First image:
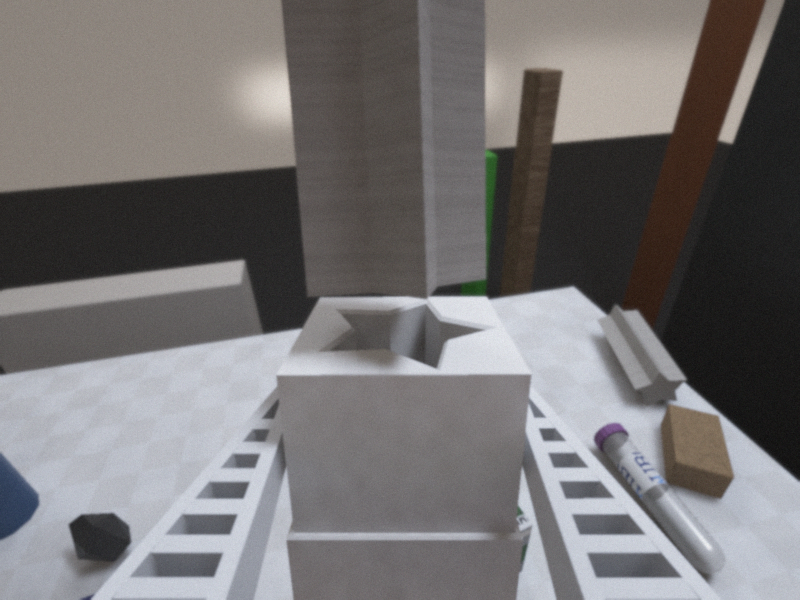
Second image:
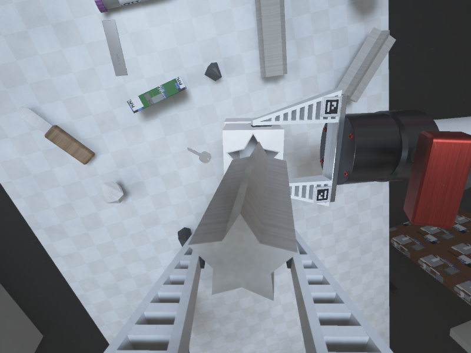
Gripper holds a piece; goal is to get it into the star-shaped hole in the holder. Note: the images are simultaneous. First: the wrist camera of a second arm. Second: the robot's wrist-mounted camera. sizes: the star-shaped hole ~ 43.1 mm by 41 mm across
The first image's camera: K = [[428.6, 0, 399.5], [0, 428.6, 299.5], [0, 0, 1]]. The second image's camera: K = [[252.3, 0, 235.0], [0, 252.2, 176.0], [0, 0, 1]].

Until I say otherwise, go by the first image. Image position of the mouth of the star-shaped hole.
(403,327)
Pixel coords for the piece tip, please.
(393,282)
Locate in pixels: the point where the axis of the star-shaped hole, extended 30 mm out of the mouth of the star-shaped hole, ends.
(402,211)
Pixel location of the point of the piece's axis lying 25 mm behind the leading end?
(388,175)
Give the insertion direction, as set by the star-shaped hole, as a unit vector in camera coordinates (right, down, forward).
[0.01, 0.95, 0.32]
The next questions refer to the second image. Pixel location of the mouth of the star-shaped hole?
(253,161)
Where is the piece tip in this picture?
(258,168)
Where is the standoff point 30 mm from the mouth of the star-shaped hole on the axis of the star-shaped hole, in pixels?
(254,172)
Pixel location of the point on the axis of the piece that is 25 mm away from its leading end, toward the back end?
(256,180)
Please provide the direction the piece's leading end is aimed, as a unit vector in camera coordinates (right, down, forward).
[0.15, -0.37, 0.92]
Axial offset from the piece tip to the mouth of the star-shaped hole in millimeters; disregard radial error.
13.4 mm
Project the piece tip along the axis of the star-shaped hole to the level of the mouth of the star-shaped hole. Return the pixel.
(257,163)
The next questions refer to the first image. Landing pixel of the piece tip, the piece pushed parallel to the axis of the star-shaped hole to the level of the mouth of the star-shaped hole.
(394,333)
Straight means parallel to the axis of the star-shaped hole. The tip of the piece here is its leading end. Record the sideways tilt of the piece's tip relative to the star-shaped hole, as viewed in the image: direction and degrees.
Right, 2°
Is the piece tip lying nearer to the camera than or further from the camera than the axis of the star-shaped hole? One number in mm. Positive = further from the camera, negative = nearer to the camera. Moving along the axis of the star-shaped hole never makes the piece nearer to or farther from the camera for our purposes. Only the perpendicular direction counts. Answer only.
-4.0
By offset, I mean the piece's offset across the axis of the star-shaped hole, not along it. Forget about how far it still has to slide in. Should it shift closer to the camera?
No
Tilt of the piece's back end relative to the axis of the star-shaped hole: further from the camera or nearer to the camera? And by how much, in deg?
7 deg further
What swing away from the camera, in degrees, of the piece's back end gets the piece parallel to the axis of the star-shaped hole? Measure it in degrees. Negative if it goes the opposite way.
-7
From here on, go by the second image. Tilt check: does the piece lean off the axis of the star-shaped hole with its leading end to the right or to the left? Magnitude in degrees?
7 deg right
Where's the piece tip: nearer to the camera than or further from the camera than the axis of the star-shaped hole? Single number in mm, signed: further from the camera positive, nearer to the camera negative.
3.0
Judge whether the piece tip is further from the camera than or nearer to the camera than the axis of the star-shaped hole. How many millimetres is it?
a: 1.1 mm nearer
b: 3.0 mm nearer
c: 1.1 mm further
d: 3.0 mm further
d
